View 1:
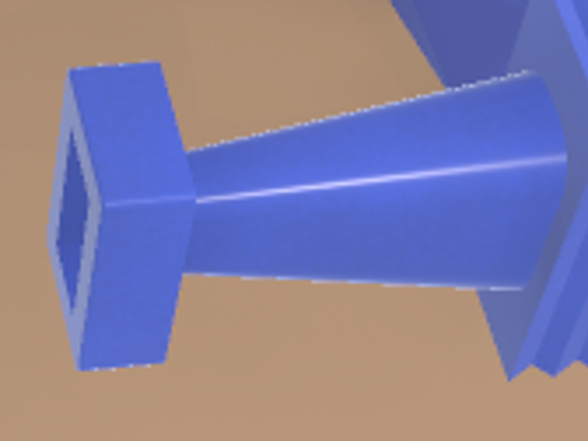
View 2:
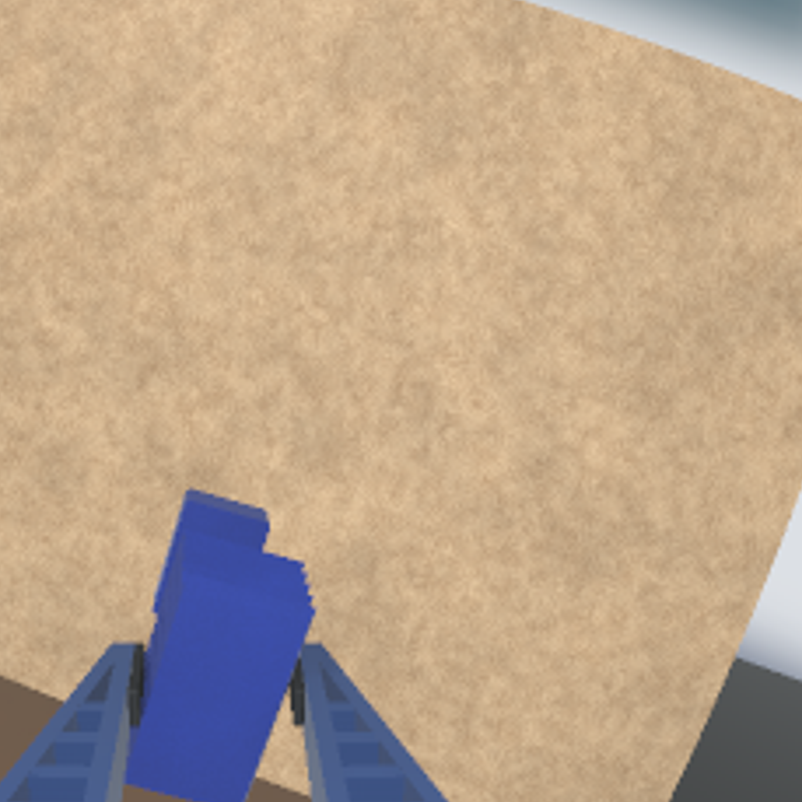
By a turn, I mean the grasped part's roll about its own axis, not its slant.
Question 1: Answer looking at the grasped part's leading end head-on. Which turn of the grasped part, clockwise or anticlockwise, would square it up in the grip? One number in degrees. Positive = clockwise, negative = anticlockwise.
16.7

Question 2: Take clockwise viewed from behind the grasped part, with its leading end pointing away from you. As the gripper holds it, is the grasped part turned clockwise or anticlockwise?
Clockwise
